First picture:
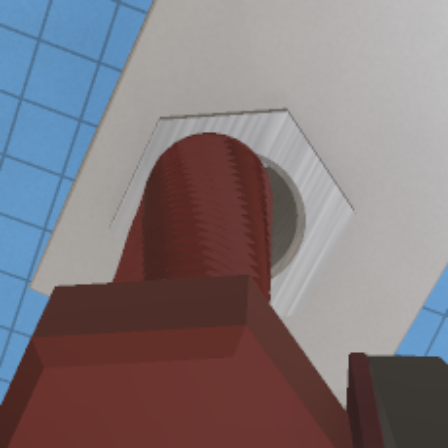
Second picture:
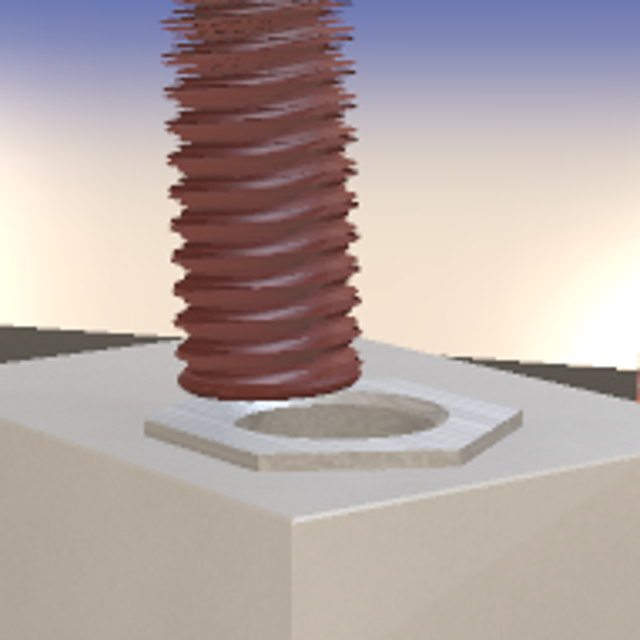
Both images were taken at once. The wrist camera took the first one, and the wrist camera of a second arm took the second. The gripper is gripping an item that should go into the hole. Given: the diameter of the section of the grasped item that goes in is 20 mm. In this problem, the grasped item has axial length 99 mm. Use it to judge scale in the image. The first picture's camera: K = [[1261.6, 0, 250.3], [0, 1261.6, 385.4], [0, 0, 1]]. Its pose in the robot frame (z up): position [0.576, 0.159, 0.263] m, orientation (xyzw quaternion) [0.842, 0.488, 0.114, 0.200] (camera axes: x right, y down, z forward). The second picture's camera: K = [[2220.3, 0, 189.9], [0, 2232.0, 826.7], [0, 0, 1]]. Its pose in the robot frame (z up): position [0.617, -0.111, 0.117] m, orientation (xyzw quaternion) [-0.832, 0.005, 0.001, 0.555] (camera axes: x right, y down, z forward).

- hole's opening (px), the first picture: (231, 221)
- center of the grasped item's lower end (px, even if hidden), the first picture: (209, 191)
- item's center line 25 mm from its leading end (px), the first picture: (201, 240)
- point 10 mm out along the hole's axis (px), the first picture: (230, 242)
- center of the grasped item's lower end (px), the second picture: (269, 383)
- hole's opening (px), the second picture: (334, 413)
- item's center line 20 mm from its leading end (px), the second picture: (262, 185)
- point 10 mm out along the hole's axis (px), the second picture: (336, 317)
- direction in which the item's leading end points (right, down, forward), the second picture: [0.05, 0.92, 0.38]
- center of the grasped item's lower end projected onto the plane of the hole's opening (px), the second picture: (269, 414)
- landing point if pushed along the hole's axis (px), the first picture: (210, 185)
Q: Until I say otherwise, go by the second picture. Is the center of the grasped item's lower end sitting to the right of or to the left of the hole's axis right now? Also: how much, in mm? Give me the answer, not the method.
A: left, 6.9 mm
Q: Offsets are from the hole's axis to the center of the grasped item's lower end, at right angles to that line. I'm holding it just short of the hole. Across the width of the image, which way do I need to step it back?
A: To the right.
